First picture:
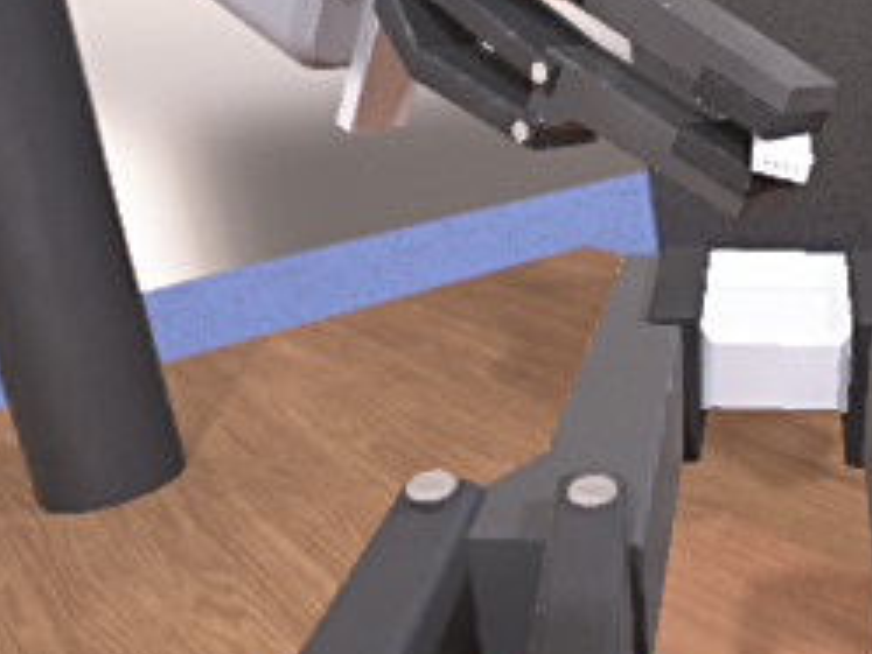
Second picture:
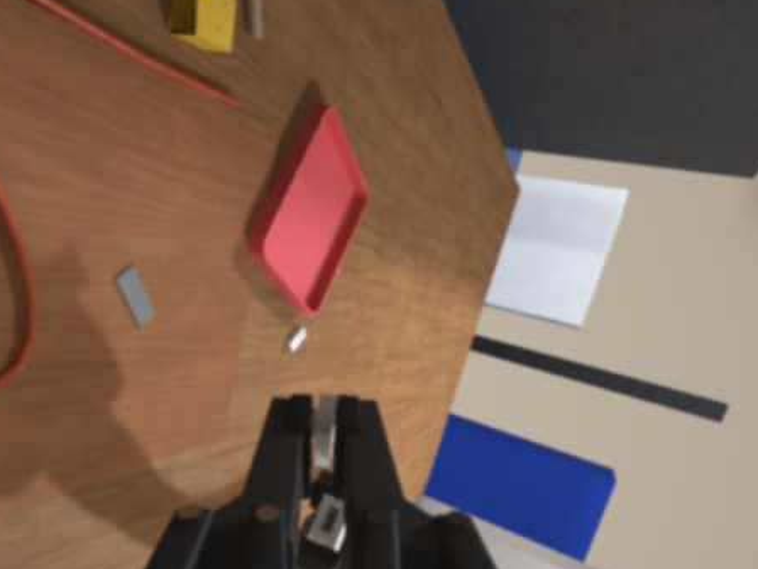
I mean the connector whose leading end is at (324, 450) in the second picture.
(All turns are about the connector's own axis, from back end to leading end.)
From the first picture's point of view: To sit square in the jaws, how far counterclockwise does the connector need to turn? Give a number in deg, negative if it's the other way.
-7
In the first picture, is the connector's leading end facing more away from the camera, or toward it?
Toward
